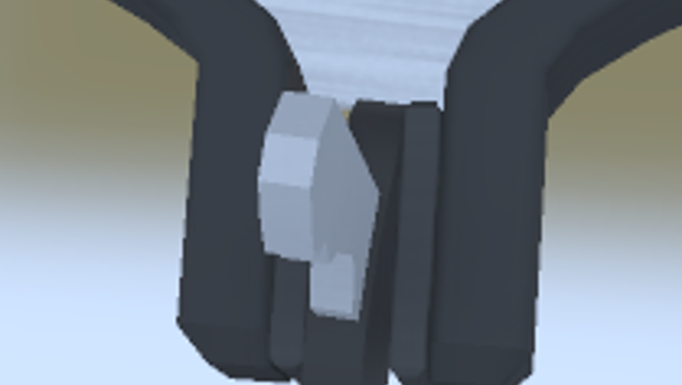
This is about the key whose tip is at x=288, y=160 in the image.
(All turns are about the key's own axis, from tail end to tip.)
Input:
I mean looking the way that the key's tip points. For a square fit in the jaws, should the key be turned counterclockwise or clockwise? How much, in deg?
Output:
5° clockwise

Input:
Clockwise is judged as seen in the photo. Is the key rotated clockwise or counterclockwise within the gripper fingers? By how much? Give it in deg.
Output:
5° clockwise
